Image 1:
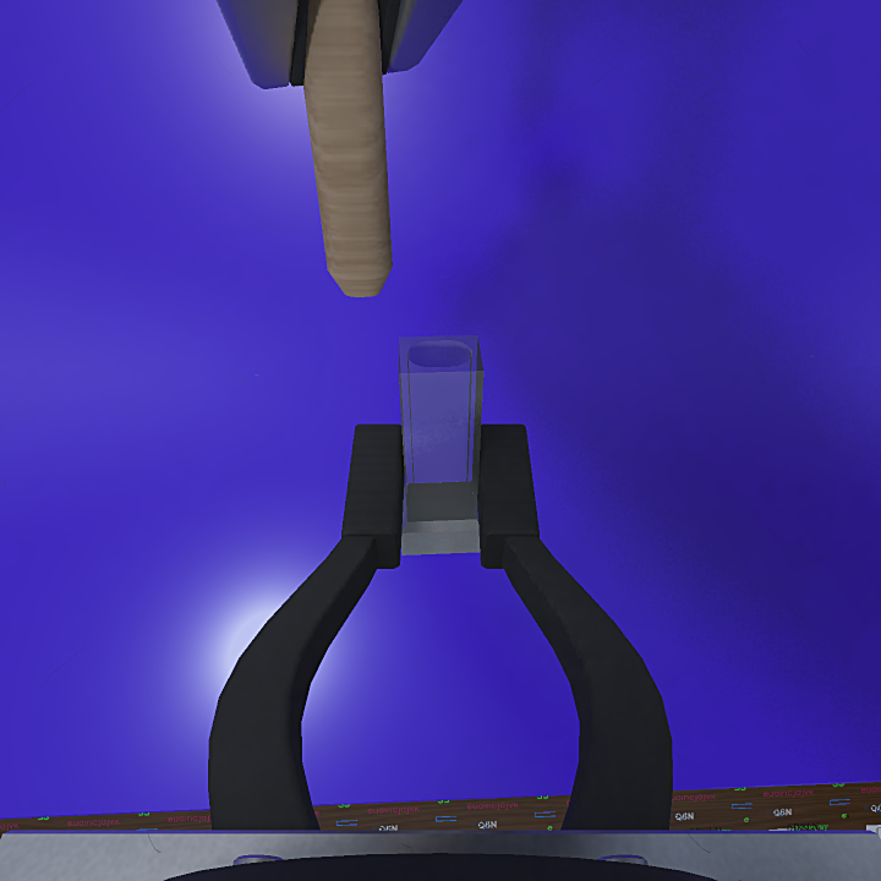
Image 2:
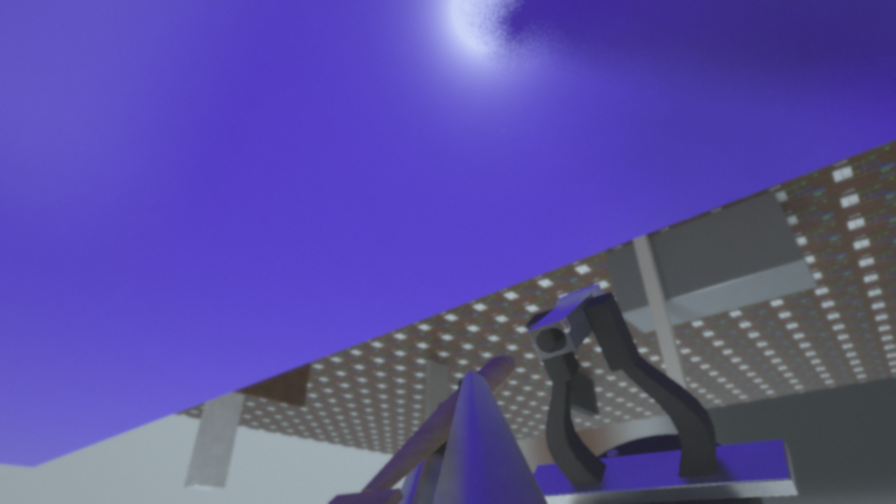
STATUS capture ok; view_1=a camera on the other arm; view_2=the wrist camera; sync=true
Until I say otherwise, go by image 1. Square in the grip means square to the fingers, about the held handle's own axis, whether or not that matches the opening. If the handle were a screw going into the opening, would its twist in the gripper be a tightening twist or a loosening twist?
It would be a tightening twist of 28 degrees.
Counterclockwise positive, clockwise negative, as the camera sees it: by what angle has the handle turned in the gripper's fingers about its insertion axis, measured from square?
-28°
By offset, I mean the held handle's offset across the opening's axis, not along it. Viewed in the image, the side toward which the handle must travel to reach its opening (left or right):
Right
